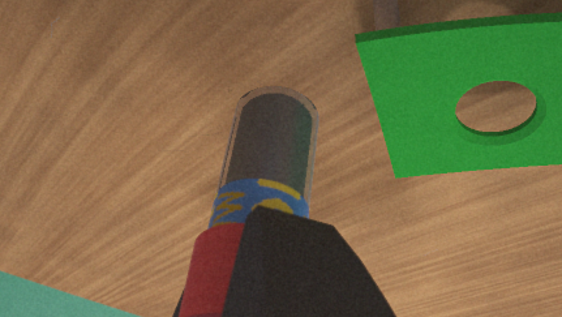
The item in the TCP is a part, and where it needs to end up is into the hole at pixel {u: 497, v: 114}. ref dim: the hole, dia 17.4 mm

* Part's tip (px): (277, 113)
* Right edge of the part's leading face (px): (314, 110)
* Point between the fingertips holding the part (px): (255, 245)
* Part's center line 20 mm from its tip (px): (262, 199)
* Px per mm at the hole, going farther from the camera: 3.2
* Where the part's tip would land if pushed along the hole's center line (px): (279, 90)
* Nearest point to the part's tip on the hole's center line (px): (502, 137)
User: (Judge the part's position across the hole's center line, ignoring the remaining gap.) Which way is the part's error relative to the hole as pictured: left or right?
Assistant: Left
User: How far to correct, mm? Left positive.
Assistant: -42.5 mm
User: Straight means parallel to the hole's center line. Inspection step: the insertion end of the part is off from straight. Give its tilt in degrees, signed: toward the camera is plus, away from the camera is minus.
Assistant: -3°
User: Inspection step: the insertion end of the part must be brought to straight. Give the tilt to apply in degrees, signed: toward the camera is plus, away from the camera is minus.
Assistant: 3°
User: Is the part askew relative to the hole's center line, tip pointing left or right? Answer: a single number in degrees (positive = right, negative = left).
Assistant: 3
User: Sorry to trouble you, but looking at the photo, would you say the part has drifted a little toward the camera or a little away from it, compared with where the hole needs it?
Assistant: toward
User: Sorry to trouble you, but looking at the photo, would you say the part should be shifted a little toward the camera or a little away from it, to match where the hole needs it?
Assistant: away
